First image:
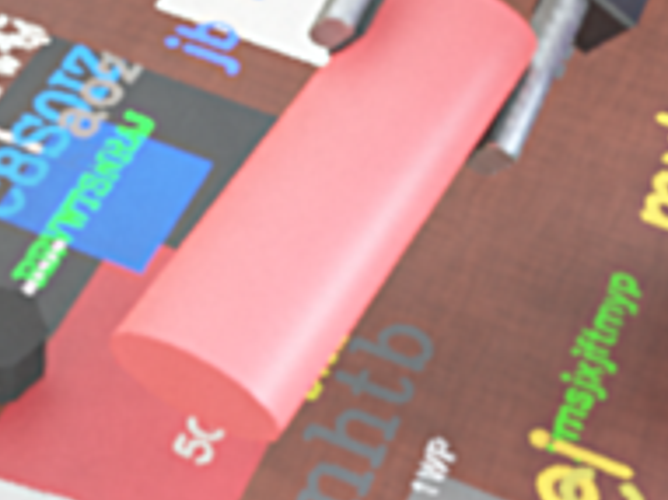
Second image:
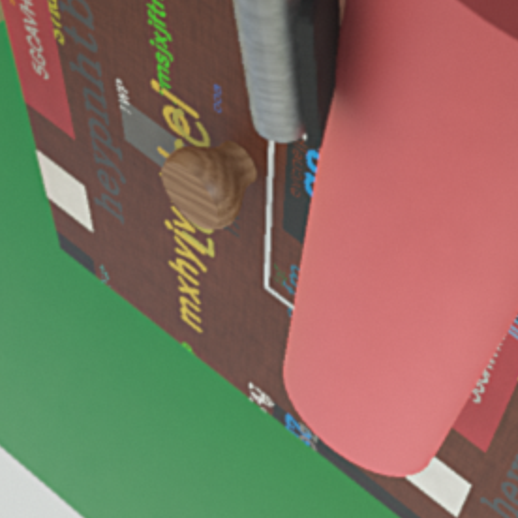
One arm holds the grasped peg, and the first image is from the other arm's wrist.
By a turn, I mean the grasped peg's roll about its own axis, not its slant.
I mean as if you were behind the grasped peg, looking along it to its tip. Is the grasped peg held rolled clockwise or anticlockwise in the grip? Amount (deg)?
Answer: 31 degrees clockwise
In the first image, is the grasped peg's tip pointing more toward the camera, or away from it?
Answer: Toward
